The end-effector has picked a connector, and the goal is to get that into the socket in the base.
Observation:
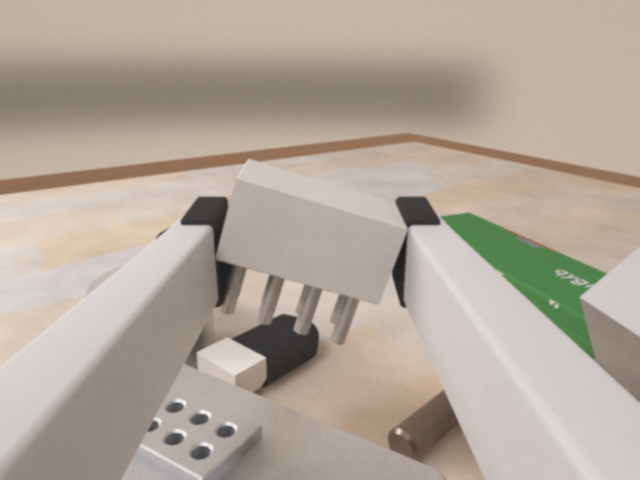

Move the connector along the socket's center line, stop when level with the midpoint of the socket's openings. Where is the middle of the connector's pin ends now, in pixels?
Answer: (285, 420)
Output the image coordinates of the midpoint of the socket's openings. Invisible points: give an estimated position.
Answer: (174, 420)
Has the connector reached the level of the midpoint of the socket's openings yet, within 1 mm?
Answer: no
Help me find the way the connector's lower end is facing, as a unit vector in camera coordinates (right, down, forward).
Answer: [-0.29, 0.90, 0.33]
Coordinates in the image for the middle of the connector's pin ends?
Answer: (283, 316)
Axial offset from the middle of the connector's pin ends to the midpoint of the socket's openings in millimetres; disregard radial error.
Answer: 27 mm
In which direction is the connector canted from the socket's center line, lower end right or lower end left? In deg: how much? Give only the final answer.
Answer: 16° left
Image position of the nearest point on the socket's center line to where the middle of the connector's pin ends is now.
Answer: (164, 316)
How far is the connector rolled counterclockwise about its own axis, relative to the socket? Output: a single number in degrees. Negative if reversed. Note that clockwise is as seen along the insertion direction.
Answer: 32
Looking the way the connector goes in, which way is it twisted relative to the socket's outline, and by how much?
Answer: Counterclockwise, 32°
